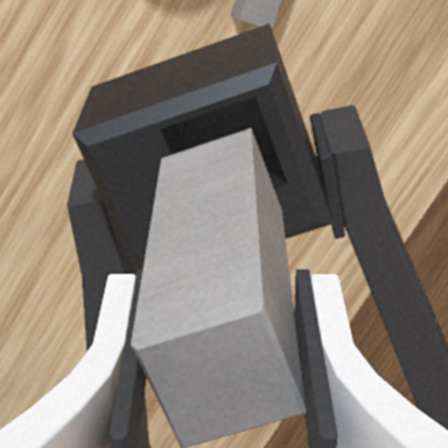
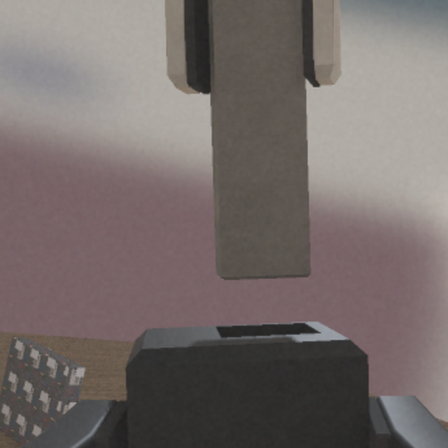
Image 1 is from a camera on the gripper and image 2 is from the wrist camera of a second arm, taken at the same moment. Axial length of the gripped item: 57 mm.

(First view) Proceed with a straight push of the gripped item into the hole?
Yes. It's lined up and straight, so guide it straight in.
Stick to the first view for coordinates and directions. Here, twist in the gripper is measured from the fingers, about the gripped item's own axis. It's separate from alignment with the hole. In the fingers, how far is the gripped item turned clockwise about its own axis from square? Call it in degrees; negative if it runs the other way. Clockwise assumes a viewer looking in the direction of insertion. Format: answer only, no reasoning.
-20
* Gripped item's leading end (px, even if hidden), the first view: (222, 183)
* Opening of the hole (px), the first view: (224, 157)
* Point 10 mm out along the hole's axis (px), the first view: (225, 179)
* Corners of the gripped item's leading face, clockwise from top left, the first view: (166, 159), (248, 131), (277, 206), (197, 232)
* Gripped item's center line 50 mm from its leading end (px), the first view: (220, 349)
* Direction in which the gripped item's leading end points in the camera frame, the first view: [0.00, -0.41, 0.91]
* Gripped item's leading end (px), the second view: (261, 276)
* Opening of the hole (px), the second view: (265, 329)
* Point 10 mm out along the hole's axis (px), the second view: (264, 277)
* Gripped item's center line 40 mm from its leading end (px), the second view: (255, 62)
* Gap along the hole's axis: 10.1 mm
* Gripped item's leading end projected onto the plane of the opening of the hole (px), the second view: (262, 330)
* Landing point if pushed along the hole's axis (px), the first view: (222, 160)
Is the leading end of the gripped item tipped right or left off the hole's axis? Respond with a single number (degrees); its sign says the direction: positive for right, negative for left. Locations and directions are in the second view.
0
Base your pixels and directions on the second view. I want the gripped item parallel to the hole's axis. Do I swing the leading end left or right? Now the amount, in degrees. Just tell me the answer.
0°
